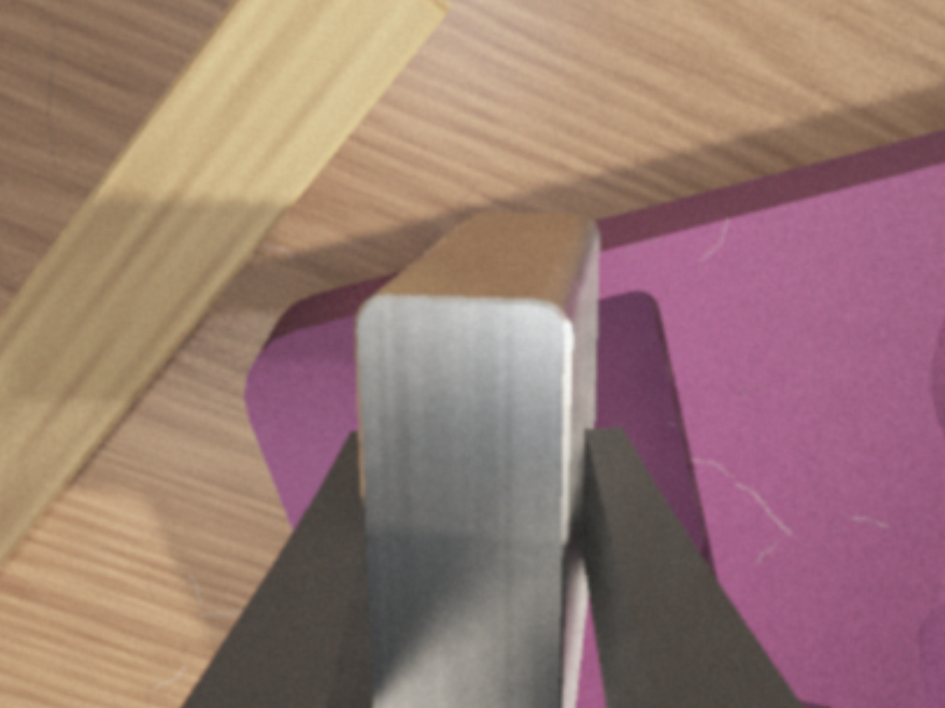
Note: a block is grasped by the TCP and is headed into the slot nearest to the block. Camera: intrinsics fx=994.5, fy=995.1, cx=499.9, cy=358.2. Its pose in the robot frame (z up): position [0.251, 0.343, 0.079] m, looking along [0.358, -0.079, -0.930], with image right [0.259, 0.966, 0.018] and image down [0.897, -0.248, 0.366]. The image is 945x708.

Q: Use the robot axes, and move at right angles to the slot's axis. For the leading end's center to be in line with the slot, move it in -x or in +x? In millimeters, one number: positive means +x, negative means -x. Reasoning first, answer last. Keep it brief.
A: Move right ≈ 10.3 mm, along [0.04, 1.00, 0.00]
Move away from the camera ≈ 15.2 mm, along [1.00, -0.04, 0.00]
x: 10.3 × 0.04 + 15.2 × 1.0 = 15.6 mm
Final answer: 15.6
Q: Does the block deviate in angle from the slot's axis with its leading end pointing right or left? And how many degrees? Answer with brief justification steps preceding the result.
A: Leading end at [528, 409]
30 mm back along its center line: [488, 522]
If it were straight, that would be at [544, 552]
The difference has a component of 46.8 px left
At about 11.61 px/mm, that's 46.8 / 11.61 = 4.0 mm
Its rear end leans asin(4.0 / 30) = 8° that way, so its leading end points right
Final answer: Right, 8°
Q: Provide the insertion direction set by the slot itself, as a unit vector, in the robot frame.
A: [0.00, 0.00, -1.00]
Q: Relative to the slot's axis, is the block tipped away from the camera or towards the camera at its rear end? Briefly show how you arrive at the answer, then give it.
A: Leading end at [528, 409]
30 mm back along its center line: [488, 522]
If it were straight, that would be at [544, 552]
The difference has a component of 37.5 px towards the camera
At about 10.12 px/mm, that's 37.5 / 10.12 = 3.7 mm
Its rear end leans asin(3.7 / 30) = 7° that way, so its leading end points away from the camera
Final answer: Towards
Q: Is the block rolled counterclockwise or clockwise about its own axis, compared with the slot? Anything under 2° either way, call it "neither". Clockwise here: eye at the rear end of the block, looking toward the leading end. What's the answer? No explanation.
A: Clockwise
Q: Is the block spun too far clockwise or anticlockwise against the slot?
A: clockwise
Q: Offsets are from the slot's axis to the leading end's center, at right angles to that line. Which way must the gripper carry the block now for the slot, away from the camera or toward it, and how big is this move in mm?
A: Away from the camera, 15.2 mm.
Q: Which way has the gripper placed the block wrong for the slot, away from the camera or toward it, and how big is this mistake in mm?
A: Toward the camera, 15.2 mm.
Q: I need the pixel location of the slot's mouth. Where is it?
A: [628, 467]
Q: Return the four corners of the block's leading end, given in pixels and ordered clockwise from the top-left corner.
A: [461, 211], [600, 213], [589, 589], [465, 580]
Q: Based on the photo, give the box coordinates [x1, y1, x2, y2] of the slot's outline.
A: [522, 284, 722, 625]
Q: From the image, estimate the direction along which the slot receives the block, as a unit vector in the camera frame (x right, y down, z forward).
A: [-0.02, -0.37, 0.93]
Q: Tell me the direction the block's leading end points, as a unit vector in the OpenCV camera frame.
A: [0.14, -0.28, 0.95]
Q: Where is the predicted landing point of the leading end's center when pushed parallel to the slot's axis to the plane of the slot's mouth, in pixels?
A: [525, 376]
